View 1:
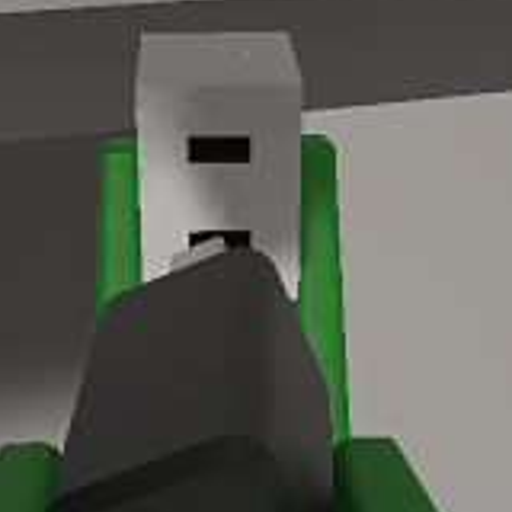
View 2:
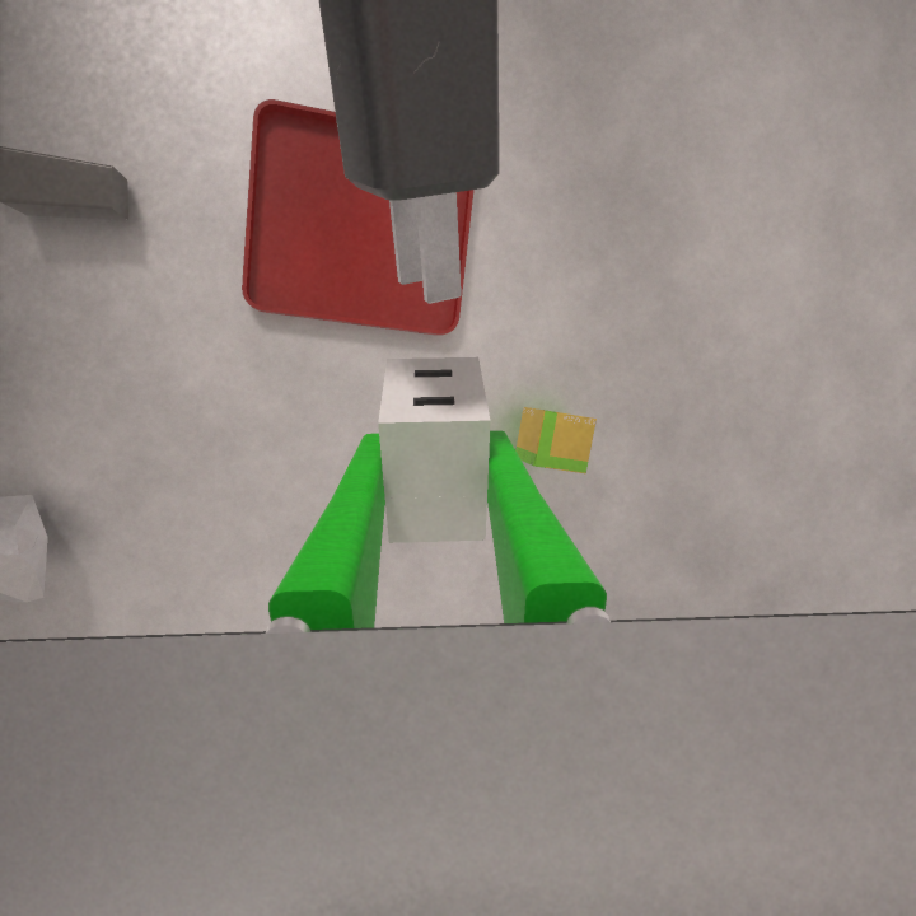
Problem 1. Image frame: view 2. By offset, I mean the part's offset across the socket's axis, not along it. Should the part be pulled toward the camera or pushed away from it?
pushed
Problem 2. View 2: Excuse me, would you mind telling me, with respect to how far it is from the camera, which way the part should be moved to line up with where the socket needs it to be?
Farther from the camera
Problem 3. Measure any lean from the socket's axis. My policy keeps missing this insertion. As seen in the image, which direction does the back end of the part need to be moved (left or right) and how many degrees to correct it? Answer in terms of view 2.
Right, 3 degrees
